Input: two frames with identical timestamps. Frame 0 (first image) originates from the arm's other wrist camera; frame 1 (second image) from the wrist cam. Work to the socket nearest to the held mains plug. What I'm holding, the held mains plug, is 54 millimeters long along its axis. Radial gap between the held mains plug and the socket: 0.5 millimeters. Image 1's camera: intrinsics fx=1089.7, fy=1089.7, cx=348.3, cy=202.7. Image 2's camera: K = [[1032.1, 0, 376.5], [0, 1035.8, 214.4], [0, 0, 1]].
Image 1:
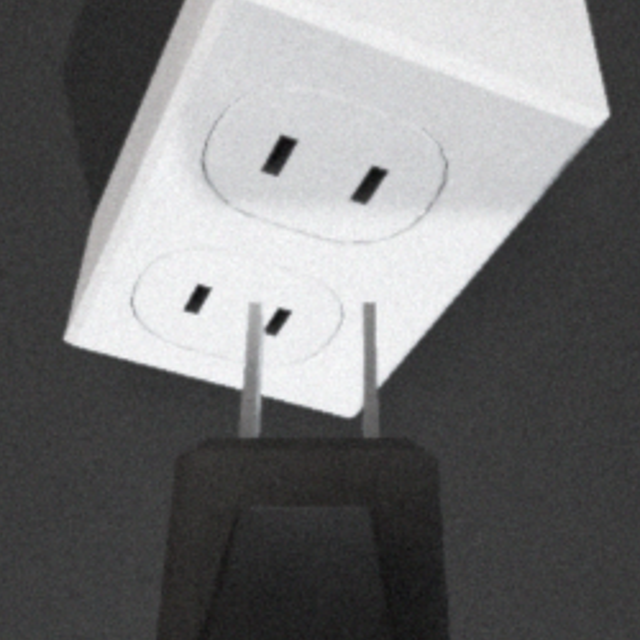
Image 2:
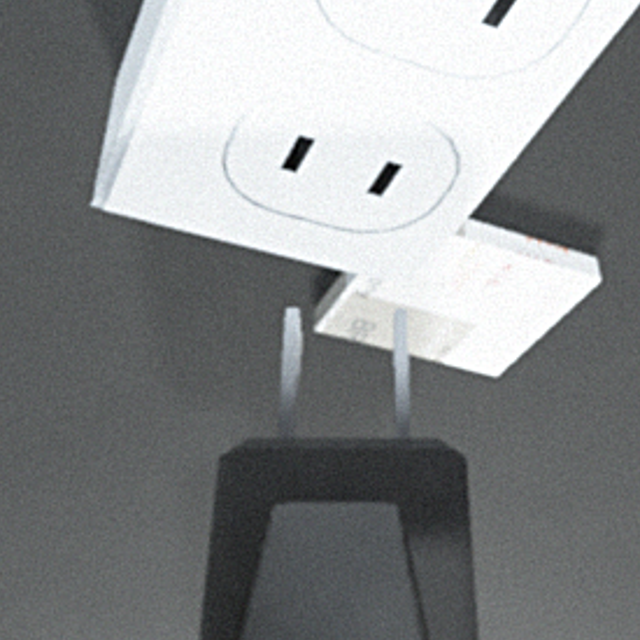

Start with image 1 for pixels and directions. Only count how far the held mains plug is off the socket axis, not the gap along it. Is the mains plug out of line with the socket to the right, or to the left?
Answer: left

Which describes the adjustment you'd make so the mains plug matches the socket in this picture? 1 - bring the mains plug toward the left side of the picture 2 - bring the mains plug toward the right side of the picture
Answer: 2

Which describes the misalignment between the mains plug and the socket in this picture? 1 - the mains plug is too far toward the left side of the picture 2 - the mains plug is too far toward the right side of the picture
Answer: 1

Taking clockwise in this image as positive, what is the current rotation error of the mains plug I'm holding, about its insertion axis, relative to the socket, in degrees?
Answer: -24°

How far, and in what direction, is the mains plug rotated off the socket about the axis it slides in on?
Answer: 24 degrees counterclockwise

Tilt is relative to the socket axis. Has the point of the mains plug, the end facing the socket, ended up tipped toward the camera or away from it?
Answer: Toward the camera

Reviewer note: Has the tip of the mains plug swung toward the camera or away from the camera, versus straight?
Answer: The tip has swung 2° toward the camera.

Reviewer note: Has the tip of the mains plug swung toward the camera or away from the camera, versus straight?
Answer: The tip has swung 2° toward the camera.

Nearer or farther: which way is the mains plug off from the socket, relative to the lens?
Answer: Nearer

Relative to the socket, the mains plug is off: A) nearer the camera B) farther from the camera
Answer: A
